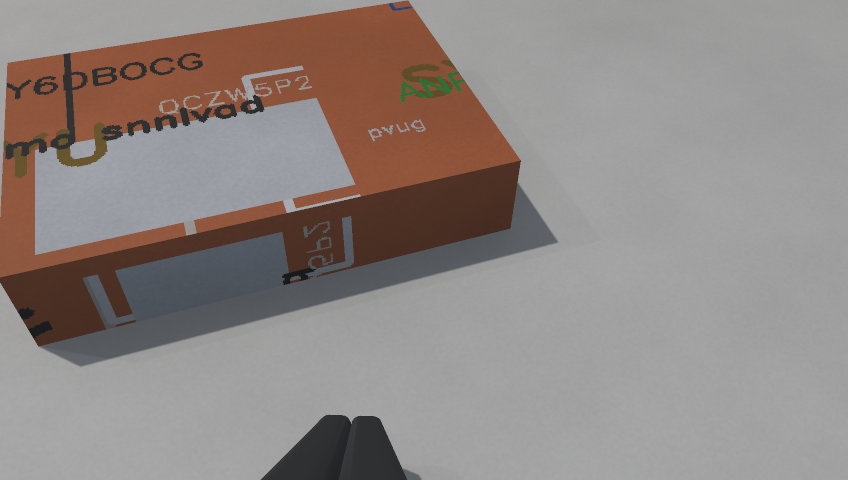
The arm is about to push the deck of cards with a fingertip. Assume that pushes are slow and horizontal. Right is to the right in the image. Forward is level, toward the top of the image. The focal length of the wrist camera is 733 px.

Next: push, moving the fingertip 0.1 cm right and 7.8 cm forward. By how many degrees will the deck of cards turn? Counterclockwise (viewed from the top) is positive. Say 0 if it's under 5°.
30

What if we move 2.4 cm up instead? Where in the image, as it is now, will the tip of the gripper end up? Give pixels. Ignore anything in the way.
(343, 358)

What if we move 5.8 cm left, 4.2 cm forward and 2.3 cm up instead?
(22, 157)

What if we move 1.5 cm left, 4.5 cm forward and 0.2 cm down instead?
(294, 247)

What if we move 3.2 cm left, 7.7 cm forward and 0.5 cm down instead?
(239, 157)

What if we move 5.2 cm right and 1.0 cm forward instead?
(669, 399)
